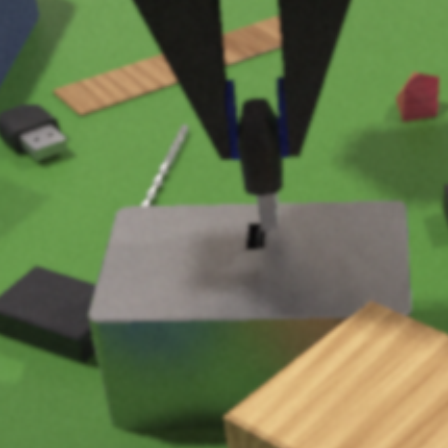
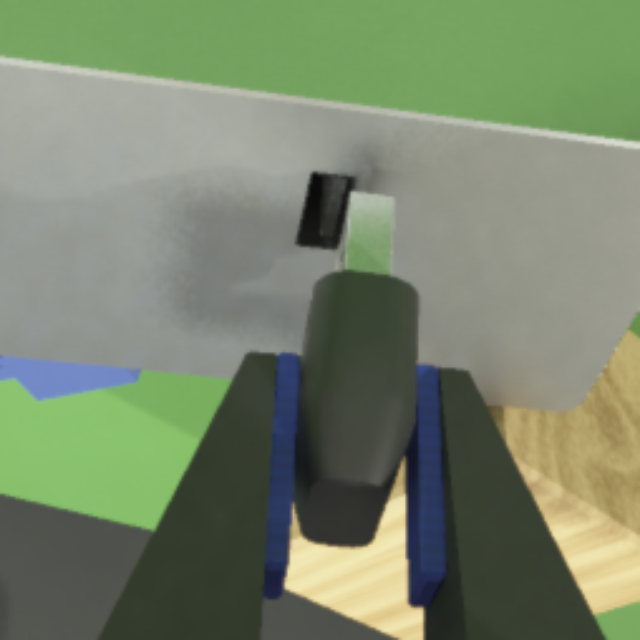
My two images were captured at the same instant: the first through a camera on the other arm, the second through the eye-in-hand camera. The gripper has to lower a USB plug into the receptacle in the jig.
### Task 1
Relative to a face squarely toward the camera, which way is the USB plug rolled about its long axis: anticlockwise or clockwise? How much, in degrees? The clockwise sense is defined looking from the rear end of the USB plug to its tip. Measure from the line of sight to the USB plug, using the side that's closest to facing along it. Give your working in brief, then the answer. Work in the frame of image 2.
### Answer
Across its tip, its midline runs from [343, 227] to [386, 233]
Square to the camera, that would run from [343, 229] to [386, 232]
So it's rolled about 5° clockwise
So: 5° clockwise

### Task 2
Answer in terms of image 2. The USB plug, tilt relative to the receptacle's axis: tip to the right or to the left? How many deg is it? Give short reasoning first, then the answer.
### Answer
Tip at [364, 230]
30 mm back along its center line: [343, 507]
If it were straight, that would be at [363, 509]
The difference has a component of 19.8 px to the left
At about 11.97 px/mm, that's 19.8 / 11.97 = 1.7 mm
Its rear end leans asin(1.7 / 30) = 3° that way, so its tip points to the right
So: 3° right

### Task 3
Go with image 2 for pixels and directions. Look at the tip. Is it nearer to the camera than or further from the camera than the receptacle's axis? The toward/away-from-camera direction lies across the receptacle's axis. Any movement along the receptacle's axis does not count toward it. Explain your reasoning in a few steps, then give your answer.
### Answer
Image 2: tip at [364, 230], receptacle at [324, 212]
Image 1: tip at [270, 217], receptacle at [256, 236]
Let g be the gap along the axis, d the offset away from image 2's camera, and s the offset to the right in image 2
s ≈ 4.2 mm
In image 2 it looks 1.7 mm out along the axis: 0.76 g + 0.65 d - 0.02 s = 1.7
In image 1 it looks 4.4 mm out along the axis: 0.83 g - 0.55 d + 0.02 s = 4.4
Solving: g = 4.0 mm, d = -1.9 mm
So: nearer

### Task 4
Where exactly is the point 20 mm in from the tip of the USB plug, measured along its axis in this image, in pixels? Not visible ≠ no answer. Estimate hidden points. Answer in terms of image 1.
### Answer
[260, 149]

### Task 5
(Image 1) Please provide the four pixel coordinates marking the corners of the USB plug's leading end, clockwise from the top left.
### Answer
[262, 205], [279, 204], [278, 229], [261, 231]

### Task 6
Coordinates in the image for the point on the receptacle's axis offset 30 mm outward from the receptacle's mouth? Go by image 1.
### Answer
[246, 132]

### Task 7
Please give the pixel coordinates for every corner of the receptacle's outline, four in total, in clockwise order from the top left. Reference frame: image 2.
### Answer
[310, 171], [357, 176], [337, 250], [294, 245]

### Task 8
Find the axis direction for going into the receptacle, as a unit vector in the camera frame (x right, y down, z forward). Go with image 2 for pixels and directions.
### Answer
[0.00, -0.70, 0.71]

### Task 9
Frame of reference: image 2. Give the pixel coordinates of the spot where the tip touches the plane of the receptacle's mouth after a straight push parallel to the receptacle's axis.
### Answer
[365, 201]

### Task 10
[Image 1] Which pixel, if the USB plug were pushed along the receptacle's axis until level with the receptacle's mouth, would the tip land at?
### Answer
[271, 230]

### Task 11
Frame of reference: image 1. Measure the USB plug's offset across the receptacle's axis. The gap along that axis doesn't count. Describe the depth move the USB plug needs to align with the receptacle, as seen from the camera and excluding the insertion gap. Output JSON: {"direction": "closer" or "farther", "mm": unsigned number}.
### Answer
{"direction": "closer", "mm": 2.1}

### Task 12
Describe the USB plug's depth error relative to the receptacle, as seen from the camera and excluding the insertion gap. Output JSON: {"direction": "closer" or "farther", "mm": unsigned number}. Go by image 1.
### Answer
{"direction": "farther", "mm": 2.1}
